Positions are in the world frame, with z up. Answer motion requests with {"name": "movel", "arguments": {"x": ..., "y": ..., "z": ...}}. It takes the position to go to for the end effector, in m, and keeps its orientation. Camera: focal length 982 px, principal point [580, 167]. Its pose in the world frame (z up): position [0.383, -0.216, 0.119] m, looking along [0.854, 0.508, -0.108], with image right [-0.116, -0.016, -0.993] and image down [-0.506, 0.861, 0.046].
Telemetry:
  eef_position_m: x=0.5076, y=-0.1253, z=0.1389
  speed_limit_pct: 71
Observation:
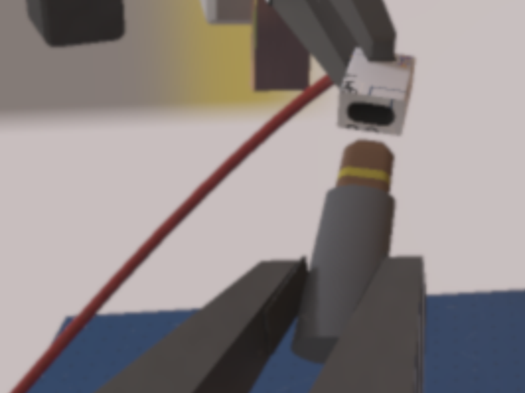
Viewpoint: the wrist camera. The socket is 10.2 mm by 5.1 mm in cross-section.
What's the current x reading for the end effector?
0.5076 m
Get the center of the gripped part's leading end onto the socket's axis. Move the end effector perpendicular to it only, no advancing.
{"name": "movel", "arguments": {"x": 0.5079, "y": -0.1189, "z": 0.1429}}
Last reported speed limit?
71%
